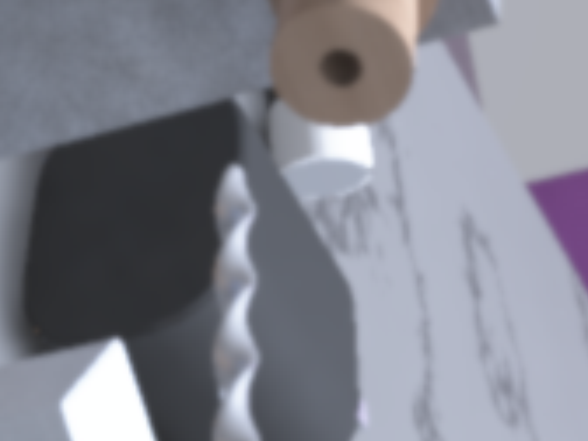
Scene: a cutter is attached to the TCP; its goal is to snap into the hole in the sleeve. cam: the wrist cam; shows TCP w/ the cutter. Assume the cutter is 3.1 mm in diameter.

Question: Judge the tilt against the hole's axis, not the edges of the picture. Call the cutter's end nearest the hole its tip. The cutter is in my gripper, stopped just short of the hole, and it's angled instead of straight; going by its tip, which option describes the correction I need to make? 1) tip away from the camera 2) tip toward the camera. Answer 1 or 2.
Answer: 1
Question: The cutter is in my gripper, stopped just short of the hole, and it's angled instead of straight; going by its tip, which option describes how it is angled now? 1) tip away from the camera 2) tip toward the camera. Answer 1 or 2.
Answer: 2
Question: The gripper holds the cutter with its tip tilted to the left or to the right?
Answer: The tip is tilted to the left.
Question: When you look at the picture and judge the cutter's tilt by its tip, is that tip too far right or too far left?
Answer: The tip is too far left.
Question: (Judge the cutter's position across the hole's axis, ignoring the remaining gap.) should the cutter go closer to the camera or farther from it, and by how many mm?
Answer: closer to the camera, 9.8 mm
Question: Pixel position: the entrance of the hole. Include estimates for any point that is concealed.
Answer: (340, 68)
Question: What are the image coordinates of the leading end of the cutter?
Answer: (235, 179)
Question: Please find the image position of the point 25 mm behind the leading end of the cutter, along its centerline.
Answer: (236, 418)
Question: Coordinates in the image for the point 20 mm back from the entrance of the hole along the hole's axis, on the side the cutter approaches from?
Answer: (322, 215)
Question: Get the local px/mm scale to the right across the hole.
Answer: 12.4
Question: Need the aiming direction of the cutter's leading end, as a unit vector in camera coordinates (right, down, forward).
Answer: [0.01, -0.54, 0.84]
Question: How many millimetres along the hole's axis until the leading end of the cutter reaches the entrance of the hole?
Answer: 4.0 mm
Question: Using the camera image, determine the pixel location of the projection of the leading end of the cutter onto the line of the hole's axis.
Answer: (337, 94)
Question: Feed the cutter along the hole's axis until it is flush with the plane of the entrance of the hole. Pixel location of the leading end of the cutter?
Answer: (241, 152)
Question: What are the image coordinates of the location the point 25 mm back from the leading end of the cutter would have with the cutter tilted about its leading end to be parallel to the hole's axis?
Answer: (189, 392)
